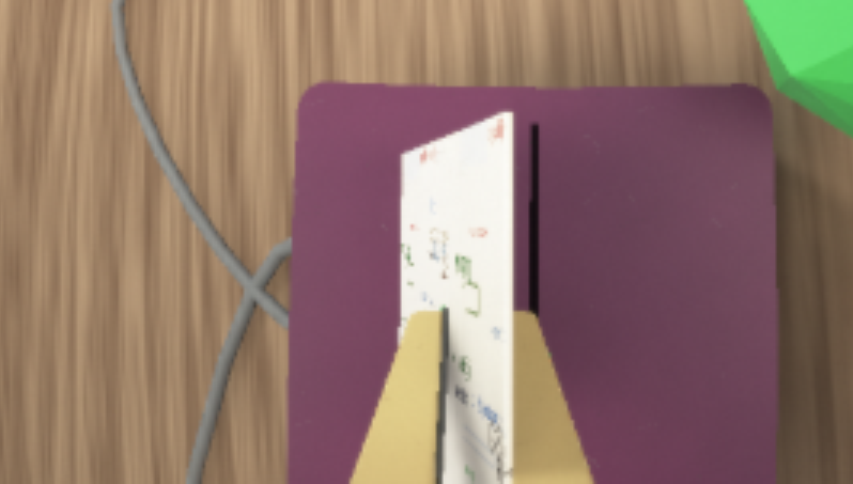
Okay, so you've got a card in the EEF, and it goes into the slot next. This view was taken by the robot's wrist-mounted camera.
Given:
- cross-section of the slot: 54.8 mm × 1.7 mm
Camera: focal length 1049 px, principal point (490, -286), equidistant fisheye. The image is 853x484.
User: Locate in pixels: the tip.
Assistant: (402, 296)

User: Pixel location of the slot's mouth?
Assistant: (533, 265)

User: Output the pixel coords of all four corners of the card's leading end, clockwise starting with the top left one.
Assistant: (402, 161), (406, 162), (404, 427), (399, 427)

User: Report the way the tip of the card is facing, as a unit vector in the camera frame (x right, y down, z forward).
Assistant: [-0.21, 0.45, 0.87]

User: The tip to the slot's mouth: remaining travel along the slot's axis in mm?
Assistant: Can't tell exactly when looking along the axis: roughly 0 to 7 mm. A look from the side would settle it.

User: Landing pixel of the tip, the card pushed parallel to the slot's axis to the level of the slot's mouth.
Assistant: (403, 294)

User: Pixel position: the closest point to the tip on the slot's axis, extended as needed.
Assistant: (534, 266)

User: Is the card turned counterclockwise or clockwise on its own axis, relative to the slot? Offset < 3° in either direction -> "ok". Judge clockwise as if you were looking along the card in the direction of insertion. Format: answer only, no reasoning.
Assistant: ok

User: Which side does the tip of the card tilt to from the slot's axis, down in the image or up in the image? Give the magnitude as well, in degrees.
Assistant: down, 1°

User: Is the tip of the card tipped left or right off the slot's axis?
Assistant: left

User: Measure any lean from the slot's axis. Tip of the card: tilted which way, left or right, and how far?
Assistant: 10° to the left

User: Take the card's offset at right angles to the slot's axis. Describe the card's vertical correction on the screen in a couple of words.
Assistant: Move it up

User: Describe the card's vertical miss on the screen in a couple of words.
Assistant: Too far down
